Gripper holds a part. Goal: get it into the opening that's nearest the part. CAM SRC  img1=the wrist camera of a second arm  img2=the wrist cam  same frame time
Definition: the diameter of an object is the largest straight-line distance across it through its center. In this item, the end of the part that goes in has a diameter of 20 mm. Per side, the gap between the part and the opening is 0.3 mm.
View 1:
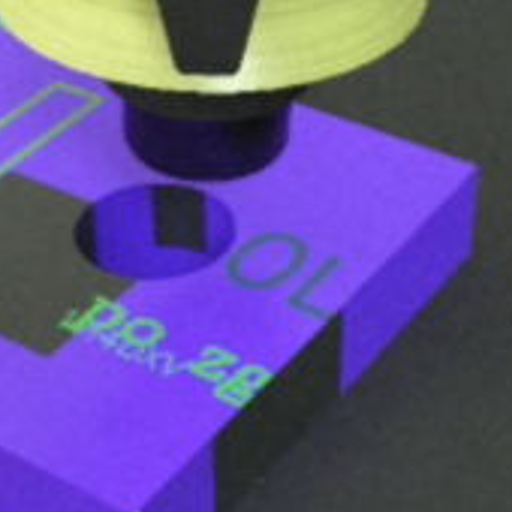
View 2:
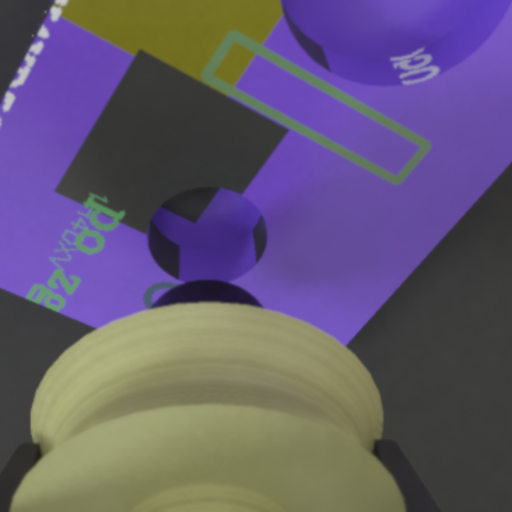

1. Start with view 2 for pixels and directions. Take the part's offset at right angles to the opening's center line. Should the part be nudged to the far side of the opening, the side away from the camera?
No
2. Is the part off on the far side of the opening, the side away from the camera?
Yes
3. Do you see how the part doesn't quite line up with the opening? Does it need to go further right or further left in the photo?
It needs to go further right.
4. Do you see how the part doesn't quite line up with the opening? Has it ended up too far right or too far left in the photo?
It's ended up too far left.
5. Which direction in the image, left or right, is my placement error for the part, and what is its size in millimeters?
Left, 1 mm
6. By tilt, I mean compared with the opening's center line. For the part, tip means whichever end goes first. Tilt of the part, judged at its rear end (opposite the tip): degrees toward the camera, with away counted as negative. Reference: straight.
-2°
